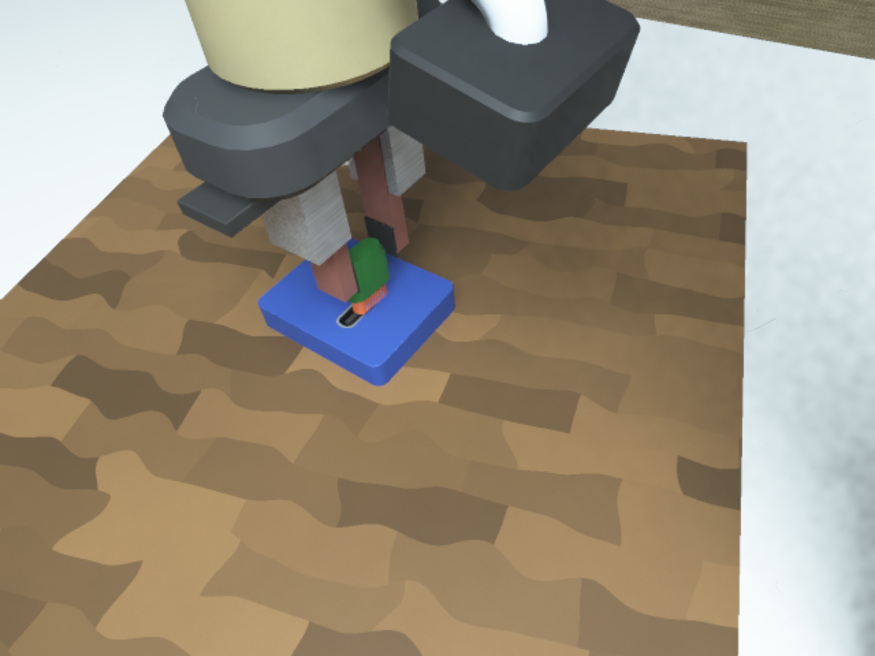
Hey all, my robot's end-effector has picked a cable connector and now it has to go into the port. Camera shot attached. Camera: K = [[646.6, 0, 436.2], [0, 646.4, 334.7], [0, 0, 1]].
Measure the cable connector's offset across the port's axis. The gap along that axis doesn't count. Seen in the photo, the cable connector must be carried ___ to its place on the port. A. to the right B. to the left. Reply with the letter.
B

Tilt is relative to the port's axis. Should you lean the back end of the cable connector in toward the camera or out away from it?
toward

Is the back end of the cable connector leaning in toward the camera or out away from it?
away

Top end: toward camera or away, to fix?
toward

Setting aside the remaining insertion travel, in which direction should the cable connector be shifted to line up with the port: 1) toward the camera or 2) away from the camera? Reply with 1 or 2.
1
